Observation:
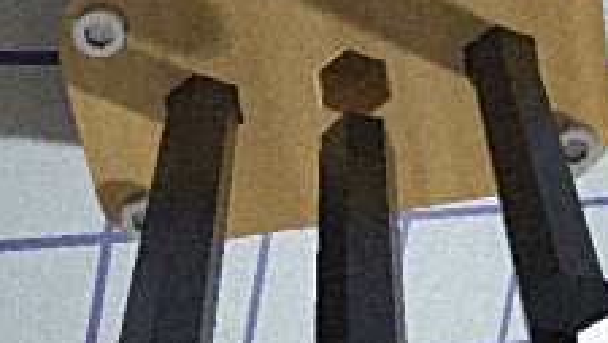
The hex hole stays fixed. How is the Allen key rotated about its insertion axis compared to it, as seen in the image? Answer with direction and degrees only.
counterclockwise 7 degrees
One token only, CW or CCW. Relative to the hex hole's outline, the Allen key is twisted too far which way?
CCW
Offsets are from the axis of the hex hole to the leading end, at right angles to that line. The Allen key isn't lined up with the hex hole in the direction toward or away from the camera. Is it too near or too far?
Too far
